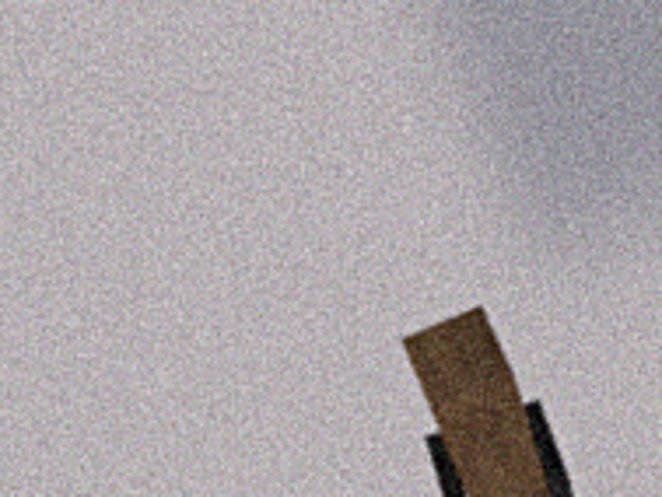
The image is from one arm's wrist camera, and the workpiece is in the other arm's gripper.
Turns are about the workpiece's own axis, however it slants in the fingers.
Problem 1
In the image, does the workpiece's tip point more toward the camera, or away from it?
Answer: toward
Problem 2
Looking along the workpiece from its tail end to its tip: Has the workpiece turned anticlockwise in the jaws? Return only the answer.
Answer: no
